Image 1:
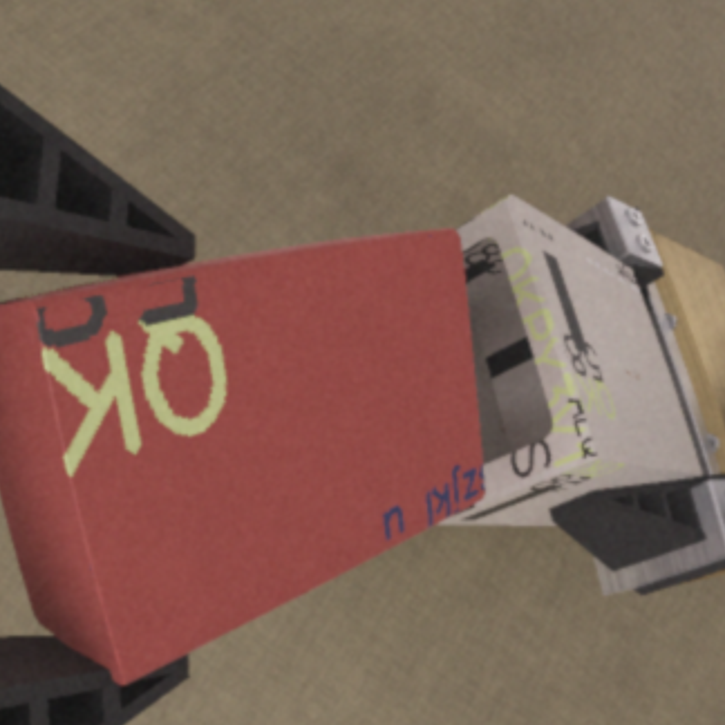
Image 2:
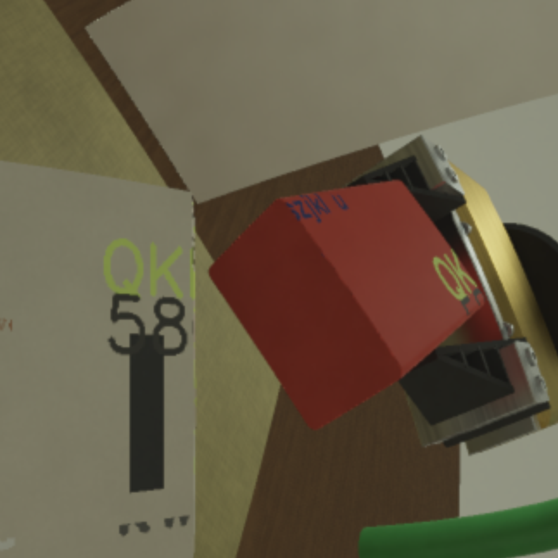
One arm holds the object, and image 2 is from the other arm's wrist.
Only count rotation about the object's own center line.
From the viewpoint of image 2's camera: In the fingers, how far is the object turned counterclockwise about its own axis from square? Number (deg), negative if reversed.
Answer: 7
